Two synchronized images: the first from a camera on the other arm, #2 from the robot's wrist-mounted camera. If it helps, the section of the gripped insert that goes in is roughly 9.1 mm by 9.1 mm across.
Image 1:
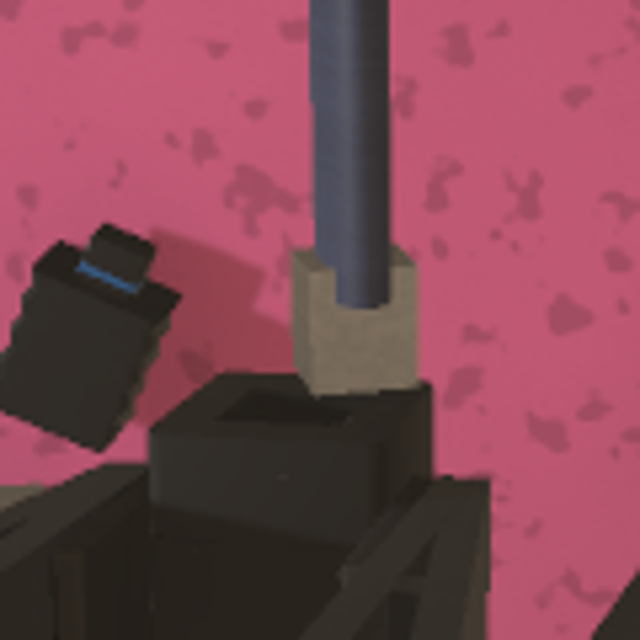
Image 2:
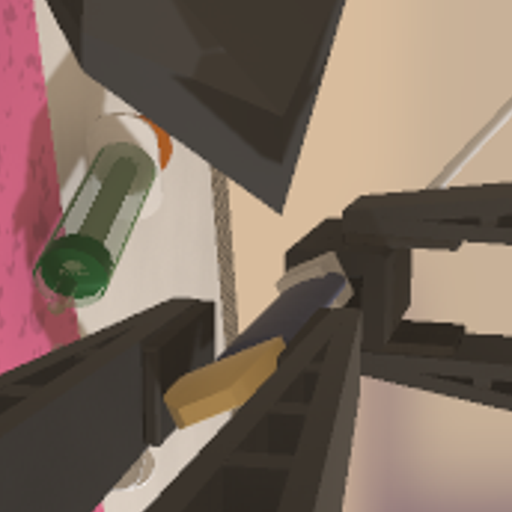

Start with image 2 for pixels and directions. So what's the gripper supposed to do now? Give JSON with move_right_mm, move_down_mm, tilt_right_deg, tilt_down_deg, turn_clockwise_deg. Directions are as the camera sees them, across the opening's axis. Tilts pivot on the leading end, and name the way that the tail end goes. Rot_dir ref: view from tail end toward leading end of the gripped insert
{"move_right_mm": 1.5, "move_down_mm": 4.7, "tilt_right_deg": -1, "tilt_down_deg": 0, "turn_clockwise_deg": 26}
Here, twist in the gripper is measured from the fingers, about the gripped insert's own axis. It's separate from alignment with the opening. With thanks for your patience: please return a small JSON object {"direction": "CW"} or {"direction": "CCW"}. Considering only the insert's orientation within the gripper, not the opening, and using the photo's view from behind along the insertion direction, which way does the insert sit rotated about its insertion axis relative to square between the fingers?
{"direction": "CCW"}
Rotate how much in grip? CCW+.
-26°
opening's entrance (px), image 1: (297, 405)
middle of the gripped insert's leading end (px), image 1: (355, 377)
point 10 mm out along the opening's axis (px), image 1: (295, 293)
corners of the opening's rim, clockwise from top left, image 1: (220, 419), (257, 387), (369, 392), (339, 424)
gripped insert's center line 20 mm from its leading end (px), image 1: (351, 152)
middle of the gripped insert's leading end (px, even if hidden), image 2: (322, 280)
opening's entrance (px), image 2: (334, 300)
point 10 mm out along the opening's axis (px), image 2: (320, 316)
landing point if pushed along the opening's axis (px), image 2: (325, 276)
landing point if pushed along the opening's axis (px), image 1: (355, 402)
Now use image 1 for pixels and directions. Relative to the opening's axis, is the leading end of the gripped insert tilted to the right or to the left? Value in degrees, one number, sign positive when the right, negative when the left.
0
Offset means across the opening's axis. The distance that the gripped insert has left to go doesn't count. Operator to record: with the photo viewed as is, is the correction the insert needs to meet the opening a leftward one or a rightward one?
Leftward
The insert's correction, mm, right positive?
-4.9 mm
